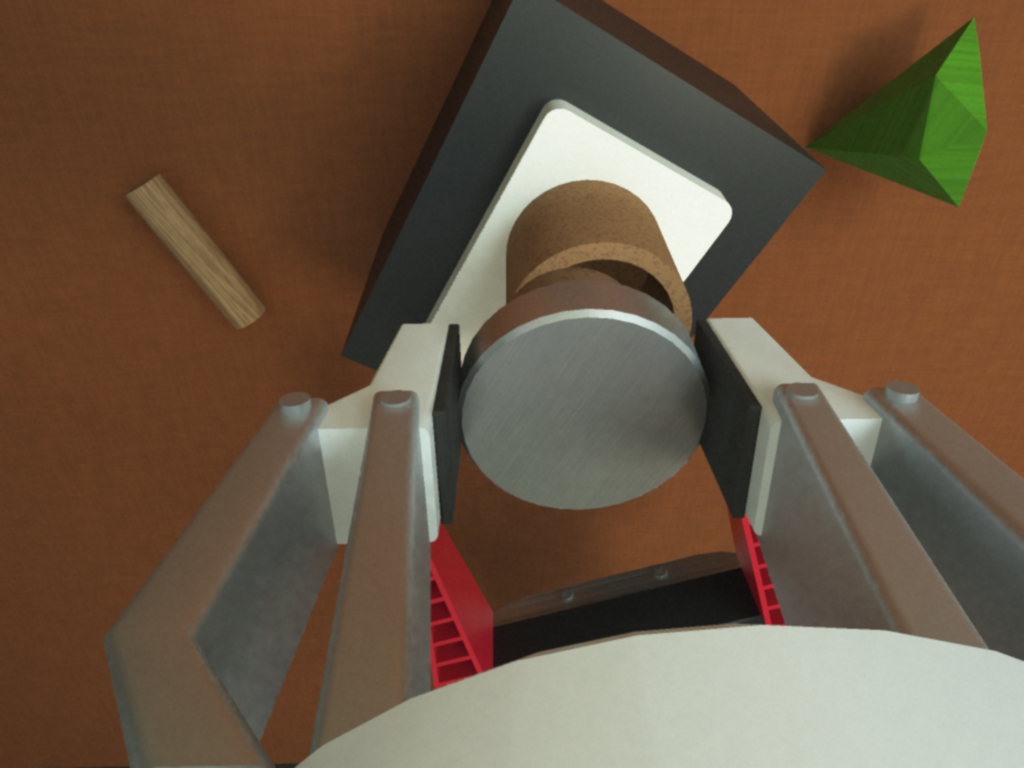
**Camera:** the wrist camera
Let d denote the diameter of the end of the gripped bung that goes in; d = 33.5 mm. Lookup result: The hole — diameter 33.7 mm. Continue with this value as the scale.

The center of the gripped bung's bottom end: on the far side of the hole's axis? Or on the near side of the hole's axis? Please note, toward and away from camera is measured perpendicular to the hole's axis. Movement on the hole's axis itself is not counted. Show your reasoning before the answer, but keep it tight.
Leading end at [570, 328], hole at [598, 328]
Gap along the axis ≈ 0.1 mm
Pushed straight in, it lands at [570, 328]
Its miss has a component of 4.8 px to the near side
Scale that way ≈ 3.83 px/mm
Offset = 4.8 / 3.83 = 1.3 mm
Answer: Near side
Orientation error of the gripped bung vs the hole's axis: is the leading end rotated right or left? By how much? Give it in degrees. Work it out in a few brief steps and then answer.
Leading end at [570, 328]
30 mm back along its center line: [582, 411]
If it were straight, that would be at [582, 411]
The difference has a component of 0.0 px right
At about 5.34 px/mm, that's 0.0 / 5.34 = 0.0 mm
Its back end leans asin(0.0 / 30) = 0° that way
Answer: 0°
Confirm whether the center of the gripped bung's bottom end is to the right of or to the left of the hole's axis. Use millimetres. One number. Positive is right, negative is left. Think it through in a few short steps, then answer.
Leading end at [570, 328], hole at [598, 328]
Gap along the axis ≈ 0.1 mm
Pushed straight in, it lands at [570, 328]
Its miss has a component of 27.7 px left
Scale that way ≈ 4.52 px/mm
Offset = 27.7 / 4.52 = 6.1 mm
Answer: -6.1
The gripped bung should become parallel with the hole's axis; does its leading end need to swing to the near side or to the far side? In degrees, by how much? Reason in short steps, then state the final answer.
Leading end at [570, 328]
30 mm back along its center line: [582, 411]
If it were straight, that would be at [582, 411]
The difference has a component of 0.0 px to the far side
At about 4.19 px/mm, that's 0.0 / 4.19 = 0.0 mm
Its back end leans asin(0.0 / 30) = 0° that way
Answer: 0°
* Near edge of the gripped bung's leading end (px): [559, 268]
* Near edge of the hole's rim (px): [587, 260]
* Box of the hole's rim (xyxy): [523, 259, 674, 389]
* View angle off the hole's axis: 32°
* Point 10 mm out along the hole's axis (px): [603, 353]
